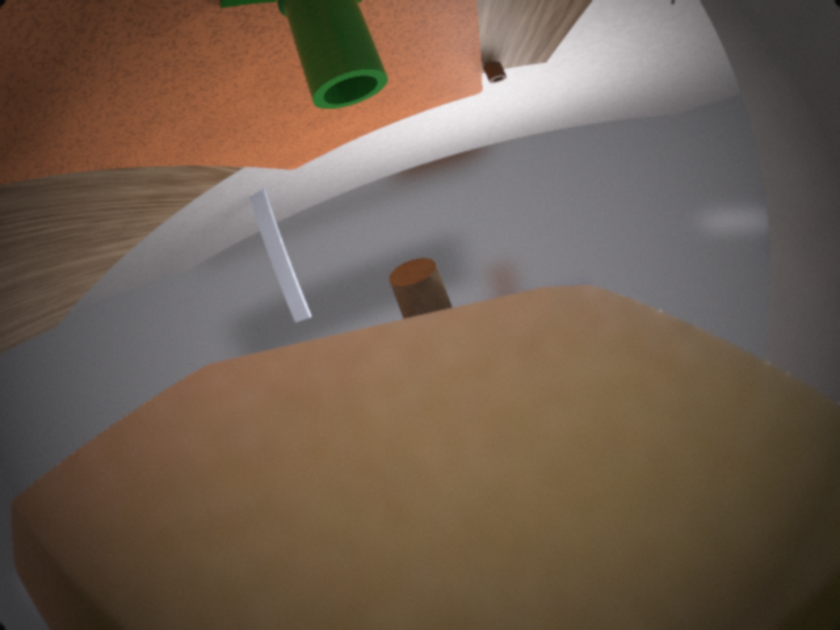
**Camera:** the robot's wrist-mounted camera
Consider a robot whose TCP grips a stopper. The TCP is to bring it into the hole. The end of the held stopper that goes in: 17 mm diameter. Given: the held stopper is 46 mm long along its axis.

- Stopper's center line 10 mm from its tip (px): (422, 297)
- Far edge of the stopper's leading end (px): (408, 261)

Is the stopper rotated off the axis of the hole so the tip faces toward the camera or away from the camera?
Toward
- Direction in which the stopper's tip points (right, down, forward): [-0.30, -0.75, -0.58]
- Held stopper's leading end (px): (412, 271)
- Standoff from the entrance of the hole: 61.8 mm
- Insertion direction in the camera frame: [-0.31, -0.91, -0.27]
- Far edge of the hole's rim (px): (354, 100)
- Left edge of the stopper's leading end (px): (388, 279)
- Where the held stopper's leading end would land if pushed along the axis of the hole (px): (348, 86)

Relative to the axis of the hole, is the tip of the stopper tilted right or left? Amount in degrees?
2° left
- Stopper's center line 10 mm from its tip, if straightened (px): (422, 302)
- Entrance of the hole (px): (350, 90)

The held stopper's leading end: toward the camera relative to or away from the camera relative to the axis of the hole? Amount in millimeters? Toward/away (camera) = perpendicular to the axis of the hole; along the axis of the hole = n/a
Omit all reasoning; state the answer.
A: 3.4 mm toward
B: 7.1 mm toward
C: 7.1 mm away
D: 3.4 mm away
A

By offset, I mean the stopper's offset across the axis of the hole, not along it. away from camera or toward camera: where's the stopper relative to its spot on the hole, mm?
toward camera, 3.4 mm
